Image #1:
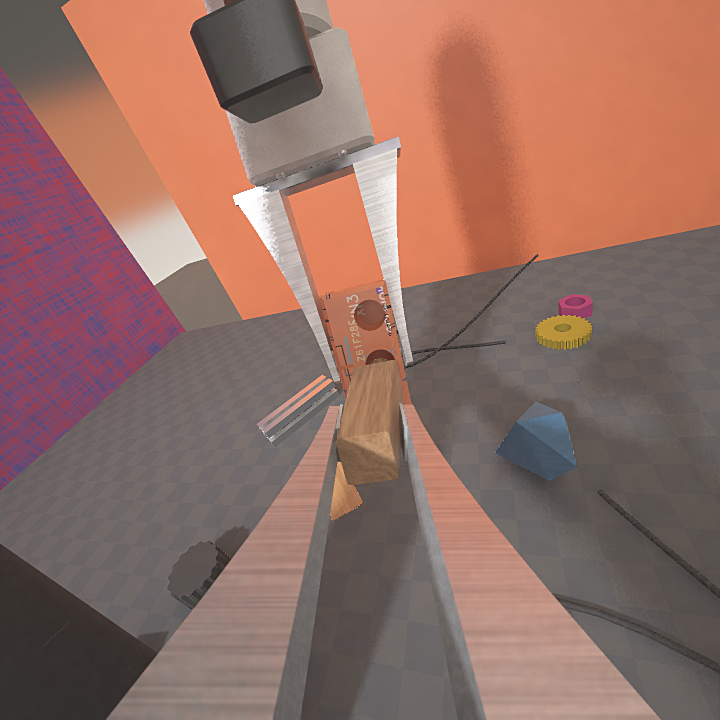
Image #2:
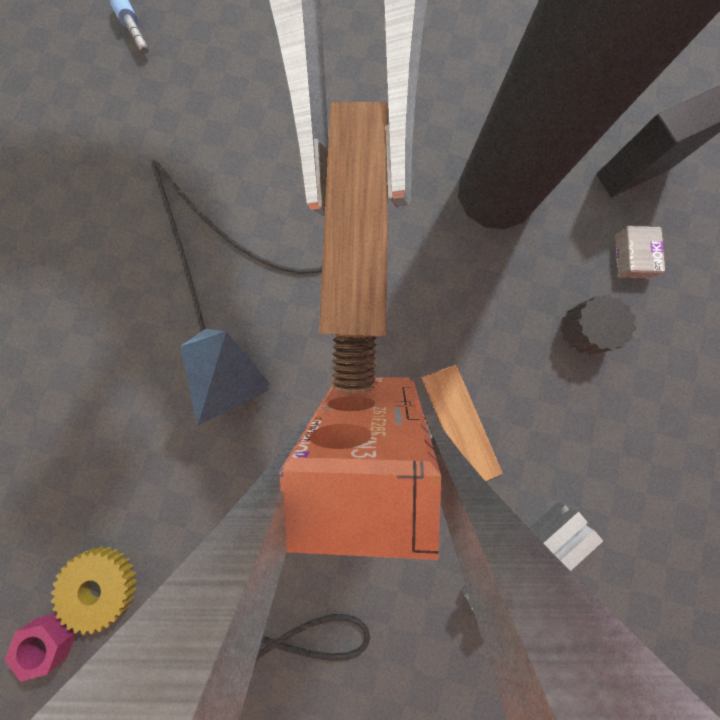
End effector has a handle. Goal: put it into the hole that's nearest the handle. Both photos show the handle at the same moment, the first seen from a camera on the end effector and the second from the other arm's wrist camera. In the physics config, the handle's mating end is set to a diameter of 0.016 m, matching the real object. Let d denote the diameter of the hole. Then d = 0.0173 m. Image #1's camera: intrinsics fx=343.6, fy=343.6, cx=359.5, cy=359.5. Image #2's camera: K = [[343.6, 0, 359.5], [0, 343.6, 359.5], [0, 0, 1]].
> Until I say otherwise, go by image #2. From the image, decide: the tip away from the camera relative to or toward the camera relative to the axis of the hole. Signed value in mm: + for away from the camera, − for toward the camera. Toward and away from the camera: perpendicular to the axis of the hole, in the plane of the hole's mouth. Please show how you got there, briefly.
Image #2: tip at (353, 387), hole at (351, 403)
Image #1: tip at (380, 371), hole at (380, 364)
Let g be the gap along the axis, d the offset away from image #2's camera, and s the offset to the right in image #2
s ≈ 0.8 mm
In image #2 it looks 5.7 mm out along the axis: 0.95 g + 0.31 d = 5.7
In image #1 it looks 4.0 mm out along the axis: 0.29 g + 0.9 d + 0.32 s = 4.0
Solving: g = 5.2 mm, d = 2.5 mm
Answer: +2.5

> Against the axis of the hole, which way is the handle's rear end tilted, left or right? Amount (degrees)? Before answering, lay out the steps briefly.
Tip at (353, 387)
50 mm back along its center line: (357, 243)
If it were straight, that would be at (351, 243)
The difference has a component of 6.4 px right
At about 2.98 px/mm, that's 6.4 / 2.98 = 2.1 mm
Its rear end leans asin(2.1 / 50) = 2° that way, so its tip points left
Answer: Right, 2°

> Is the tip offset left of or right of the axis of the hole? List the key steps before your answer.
Tip at (353, 387), hole at (351, 403)
Gap along the axis ≈ 5.2 mm
Pushed straight in, it lands at (353, 401)
Its miss has a component of 2.1 px right
Scale that way ≈ 2.75 px/mm
Offset = 2.1 / 2.75 = 0.8 mm
Answer: Right

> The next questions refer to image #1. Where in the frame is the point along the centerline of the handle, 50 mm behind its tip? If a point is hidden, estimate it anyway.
(375, 408)

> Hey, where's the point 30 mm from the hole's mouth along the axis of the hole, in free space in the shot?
(380, 381)

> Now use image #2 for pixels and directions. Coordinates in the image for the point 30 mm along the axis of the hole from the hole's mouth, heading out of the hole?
(350, 319)

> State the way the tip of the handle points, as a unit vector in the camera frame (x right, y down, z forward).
[-0.03, 0.98, 0.19]

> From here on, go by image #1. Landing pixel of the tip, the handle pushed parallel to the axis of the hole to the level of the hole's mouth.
(380, 368)
